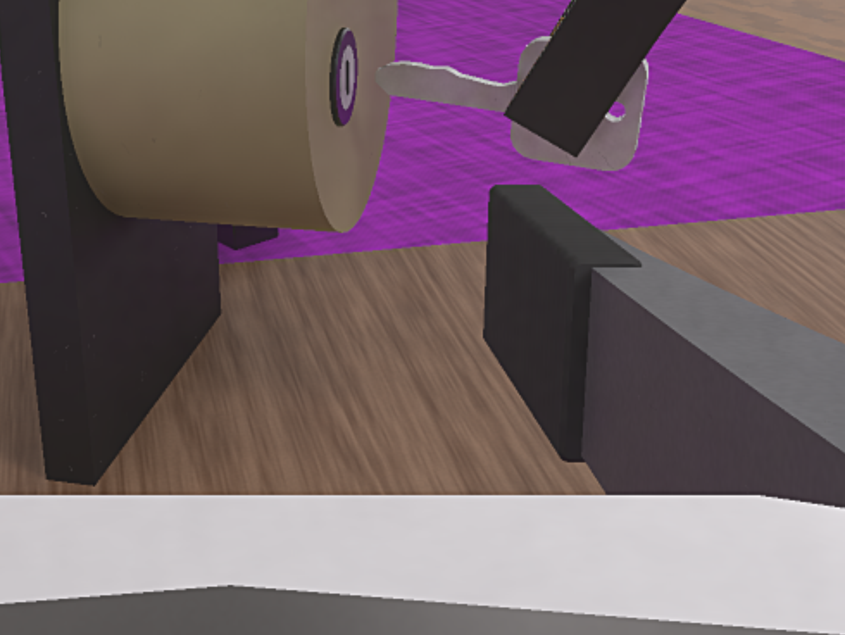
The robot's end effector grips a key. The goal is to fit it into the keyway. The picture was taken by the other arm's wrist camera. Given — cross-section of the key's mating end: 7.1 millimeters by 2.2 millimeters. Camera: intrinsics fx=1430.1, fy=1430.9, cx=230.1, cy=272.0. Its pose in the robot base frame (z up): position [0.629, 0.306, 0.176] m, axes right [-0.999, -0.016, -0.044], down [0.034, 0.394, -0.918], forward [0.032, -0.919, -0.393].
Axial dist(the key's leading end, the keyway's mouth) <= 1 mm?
No
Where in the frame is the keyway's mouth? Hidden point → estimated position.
x=347, y=77
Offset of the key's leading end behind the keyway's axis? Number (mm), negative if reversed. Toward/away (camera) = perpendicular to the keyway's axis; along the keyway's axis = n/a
-2
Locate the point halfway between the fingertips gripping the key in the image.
x=544, y=124
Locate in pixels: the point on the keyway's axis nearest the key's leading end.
x=378, y=78
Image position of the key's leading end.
x=376, y=74
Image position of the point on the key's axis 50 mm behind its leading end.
x=626, y=110
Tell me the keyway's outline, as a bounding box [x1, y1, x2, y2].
[345, 58, 348, 96]
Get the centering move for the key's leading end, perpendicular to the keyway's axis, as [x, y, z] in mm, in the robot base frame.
[-0.6, -1.9, -1.5]
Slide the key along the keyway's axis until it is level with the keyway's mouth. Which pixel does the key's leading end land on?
x=344, y=73
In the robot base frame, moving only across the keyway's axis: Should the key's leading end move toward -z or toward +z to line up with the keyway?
-z
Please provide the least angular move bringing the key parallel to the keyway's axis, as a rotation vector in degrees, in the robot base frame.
[1, 4, 5]
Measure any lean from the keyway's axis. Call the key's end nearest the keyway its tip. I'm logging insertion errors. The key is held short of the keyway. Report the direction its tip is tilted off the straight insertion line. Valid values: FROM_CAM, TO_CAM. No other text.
FROM_CAM
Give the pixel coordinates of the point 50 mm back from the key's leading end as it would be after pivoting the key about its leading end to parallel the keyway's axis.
x=630, y=84
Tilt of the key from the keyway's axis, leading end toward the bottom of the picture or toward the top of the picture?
Up
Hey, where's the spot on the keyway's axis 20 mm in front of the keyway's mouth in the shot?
x=443, y=81
